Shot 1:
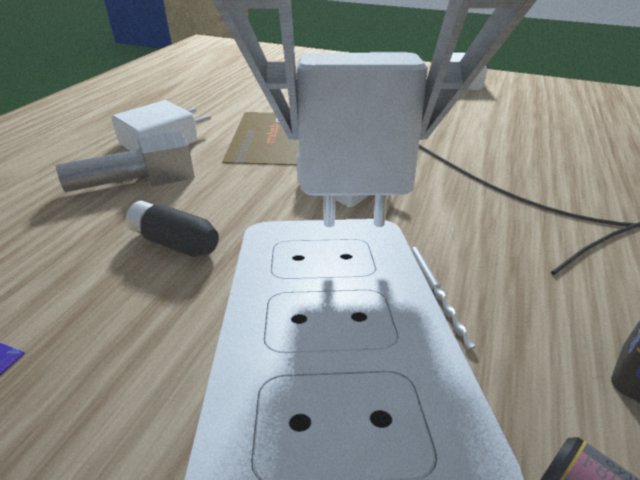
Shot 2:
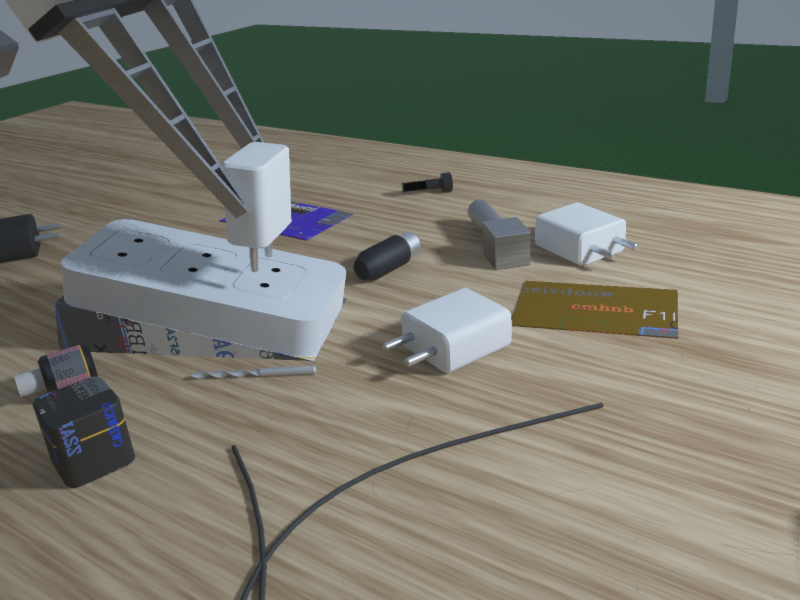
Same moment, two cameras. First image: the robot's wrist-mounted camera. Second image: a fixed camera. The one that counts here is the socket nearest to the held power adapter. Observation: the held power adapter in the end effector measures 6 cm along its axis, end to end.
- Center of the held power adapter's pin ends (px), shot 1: [354, 225]
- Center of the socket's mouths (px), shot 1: [322, 257]
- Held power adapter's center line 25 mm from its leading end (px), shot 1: [356, 163]
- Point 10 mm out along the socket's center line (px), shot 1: [322, 234]
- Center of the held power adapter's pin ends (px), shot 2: [261, 263]
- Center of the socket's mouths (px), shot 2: [270, 277]
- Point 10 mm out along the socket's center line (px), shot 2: [271, 261]
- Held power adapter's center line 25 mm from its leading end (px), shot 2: [259, 219]
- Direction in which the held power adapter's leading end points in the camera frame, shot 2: [-0.03, 0.88, 0.47]
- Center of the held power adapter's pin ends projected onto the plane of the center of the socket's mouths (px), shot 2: [260, 286]
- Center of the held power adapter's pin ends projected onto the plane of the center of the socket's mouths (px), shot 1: [353, 258]

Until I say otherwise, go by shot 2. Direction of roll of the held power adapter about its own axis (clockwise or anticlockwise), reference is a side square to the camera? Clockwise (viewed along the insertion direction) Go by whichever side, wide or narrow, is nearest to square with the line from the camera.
Clockwise

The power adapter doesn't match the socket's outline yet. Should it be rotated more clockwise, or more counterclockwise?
It should be rotated more counterclockwise.

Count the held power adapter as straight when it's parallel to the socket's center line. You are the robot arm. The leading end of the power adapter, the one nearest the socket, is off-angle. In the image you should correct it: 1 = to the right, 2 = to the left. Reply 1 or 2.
2

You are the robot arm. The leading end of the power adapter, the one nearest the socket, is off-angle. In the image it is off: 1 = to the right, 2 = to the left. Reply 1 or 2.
1

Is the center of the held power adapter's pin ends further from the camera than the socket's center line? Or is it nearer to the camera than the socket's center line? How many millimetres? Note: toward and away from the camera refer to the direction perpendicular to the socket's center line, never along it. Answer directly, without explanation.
11.2 mm nearer

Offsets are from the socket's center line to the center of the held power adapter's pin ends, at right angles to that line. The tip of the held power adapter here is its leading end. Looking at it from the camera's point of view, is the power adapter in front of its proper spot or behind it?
front

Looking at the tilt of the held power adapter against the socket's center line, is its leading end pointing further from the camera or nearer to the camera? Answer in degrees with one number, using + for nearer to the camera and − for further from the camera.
+2

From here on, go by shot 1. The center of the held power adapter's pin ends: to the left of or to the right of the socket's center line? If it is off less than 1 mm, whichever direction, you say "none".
Right

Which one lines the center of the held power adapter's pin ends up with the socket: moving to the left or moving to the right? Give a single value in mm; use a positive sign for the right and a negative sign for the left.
-12.2

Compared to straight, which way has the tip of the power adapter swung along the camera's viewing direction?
Away from the camera
